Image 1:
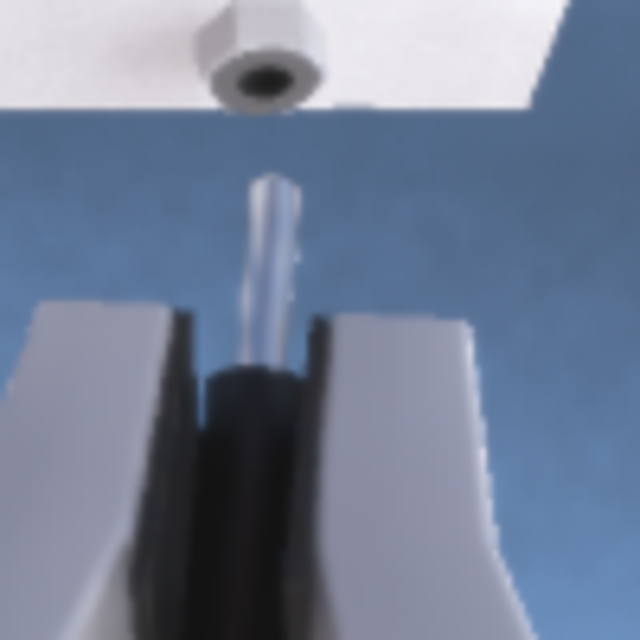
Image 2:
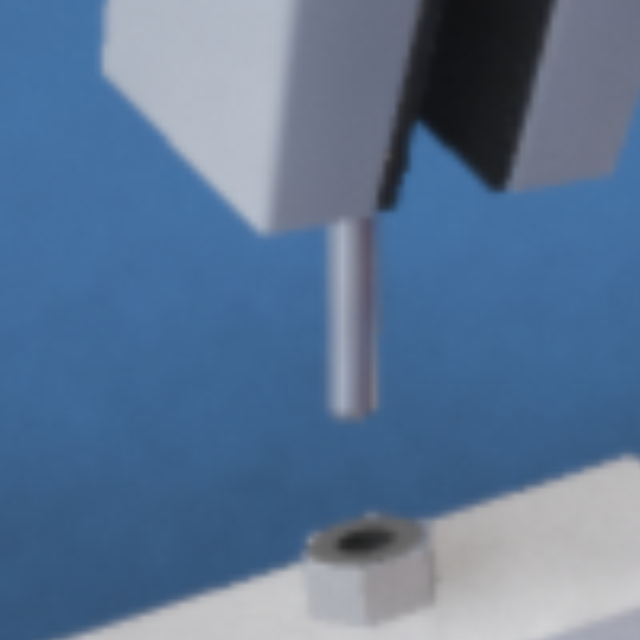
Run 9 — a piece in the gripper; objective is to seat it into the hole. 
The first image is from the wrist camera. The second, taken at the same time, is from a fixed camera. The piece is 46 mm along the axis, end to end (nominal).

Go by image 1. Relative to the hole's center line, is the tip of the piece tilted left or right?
right
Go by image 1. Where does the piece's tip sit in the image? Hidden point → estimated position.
[276, 185]
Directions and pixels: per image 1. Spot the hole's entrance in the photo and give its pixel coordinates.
[265, 81]
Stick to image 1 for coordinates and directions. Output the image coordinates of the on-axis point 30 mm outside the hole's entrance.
[299, 410]
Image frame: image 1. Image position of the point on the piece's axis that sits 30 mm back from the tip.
[246, 539]
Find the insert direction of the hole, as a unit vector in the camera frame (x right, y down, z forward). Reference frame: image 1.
[-0.13, -0.89, 0.43]
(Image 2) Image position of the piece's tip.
[352, 414]
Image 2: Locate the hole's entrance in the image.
[365, 541]
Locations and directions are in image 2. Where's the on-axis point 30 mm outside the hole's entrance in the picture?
[313, 158]
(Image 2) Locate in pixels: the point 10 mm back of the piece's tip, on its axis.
[352, 280]
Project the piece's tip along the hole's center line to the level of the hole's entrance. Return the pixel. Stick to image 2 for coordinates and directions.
[369, 543]
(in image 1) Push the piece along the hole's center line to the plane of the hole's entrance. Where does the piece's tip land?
[265, 77]
